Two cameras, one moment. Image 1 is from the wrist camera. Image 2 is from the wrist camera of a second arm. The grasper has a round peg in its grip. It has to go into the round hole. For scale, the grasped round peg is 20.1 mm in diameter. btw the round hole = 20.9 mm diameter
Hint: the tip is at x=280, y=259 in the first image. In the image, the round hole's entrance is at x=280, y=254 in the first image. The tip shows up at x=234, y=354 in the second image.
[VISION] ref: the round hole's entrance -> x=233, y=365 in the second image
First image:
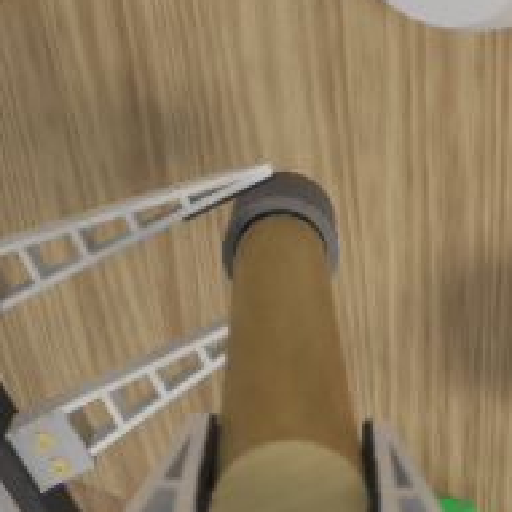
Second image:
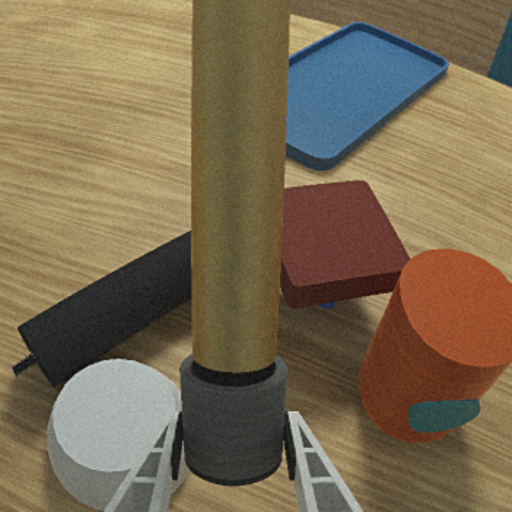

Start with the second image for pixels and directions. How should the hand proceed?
It's lined up and straight, so slide it straight in.
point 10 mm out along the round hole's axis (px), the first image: x=278, y=267
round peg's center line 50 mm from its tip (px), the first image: x=283, y=343
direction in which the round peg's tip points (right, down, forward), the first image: [-0.03, -0.43, 0.90]
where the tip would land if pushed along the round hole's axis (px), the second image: x=234, y=365
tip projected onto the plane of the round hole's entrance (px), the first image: x=280, y=254
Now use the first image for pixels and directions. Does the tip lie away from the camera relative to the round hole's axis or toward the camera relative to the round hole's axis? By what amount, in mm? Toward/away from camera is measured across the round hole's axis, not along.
away, 0.2 mm
